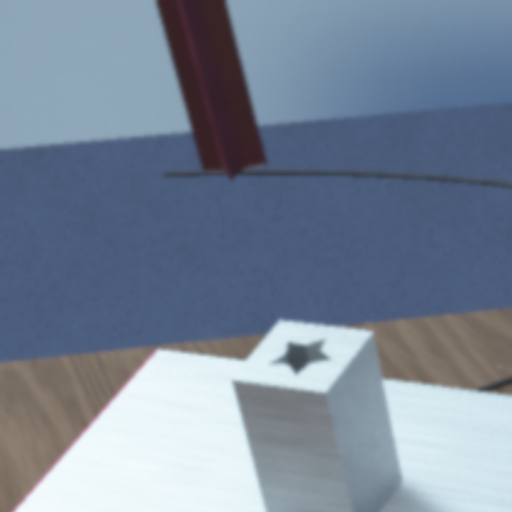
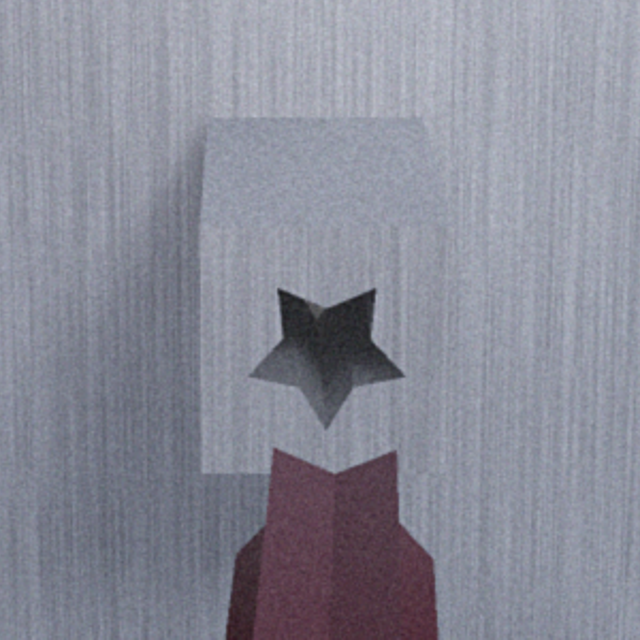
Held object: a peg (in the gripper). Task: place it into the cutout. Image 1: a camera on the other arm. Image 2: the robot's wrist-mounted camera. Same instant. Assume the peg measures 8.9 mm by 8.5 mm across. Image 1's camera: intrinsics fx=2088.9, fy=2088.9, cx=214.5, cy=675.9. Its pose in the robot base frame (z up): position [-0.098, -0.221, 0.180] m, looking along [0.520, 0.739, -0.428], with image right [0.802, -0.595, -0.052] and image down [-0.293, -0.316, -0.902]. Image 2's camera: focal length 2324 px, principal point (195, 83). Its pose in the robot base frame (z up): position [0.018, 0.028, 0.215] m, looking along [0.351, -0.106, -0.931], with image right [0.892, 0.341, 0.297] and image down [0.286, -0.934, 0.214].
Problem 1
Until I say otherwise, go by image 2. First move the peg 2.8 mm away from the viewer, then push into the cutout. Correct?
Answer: No. Swing the peg's tail end 3° to the right, pivoting on its tip. Then make that move, and slide it straight in.
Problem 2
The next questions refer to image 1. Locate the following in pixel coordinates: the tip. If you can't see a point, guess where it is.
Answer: (237, 163)
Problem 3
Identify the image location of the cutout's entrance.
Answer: (302, 355)
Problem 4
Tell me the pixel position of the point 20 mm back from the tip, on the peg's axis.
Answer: (200, 24)
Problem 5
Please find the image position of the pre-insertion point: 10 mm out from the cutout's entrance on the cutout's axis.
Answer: (288, 294)
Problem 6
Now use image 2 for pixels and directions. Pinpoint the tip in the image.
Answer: (334, 523)
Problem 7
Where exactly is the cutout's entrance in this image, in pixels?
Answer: (326, 352)
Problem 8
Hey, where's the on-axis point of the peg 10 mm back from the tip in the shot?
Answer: (331, 625)
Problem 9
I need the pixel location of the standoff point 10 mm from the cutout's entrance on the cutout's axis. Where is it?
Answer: (332, 415)
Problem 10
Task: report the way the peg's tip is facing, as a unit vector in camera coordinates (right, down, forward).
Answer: [0.07, -0.23, 0.97]
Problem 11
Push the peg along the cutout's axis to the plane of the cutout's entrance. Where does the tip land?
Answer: (316, 307)
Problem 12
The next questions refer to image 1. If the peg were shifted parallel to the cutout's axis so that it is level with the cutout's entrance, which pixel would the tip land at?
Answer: (283, 355)
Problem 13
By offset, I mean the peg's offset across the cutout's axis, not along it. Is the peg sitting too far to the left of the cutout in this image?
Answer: Yes
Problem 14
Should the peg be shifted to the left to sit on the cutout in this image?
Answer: No
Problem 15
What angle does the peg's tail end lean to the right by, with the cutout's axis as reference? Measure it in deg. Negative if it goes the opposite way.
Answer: -1
